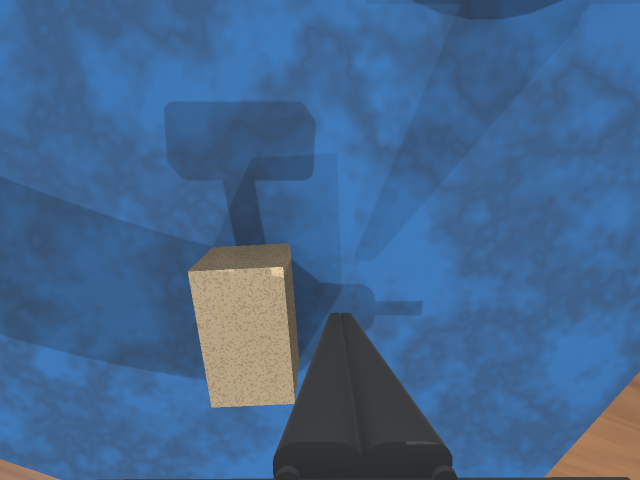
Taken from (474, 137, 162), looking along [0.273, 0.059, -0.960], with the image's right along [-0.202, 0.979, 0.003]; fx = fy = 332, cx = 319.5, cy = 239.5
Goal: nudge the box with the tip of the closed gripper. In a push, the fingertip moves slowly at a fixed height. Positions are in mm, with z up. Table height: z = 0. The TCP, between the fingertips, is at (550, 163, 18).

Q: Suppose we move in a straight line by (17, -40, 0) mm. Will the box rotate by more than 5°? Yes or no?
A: Yes

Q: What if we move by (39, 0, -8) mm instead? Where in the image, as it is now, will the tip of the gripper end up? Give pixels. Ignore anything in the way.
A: (323, 371)

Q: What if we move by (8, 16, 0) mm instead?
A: (369, 336)
